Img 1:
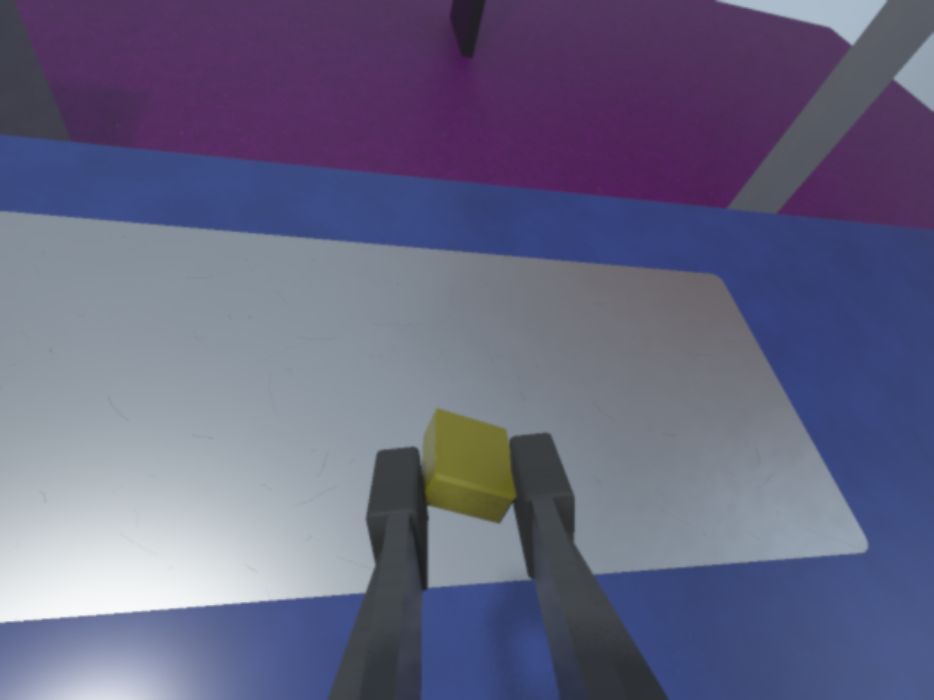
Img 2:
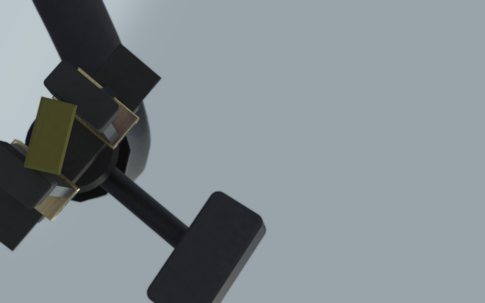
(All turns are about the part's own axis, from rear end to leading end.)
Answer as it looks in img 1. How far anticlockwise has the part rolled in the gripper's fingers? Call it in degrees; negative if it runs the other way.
-26
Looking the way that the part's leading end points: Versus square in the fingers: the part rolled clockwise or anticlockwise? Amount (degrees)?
clockwise, 26 deg
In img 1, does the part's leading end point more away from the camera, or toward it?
away
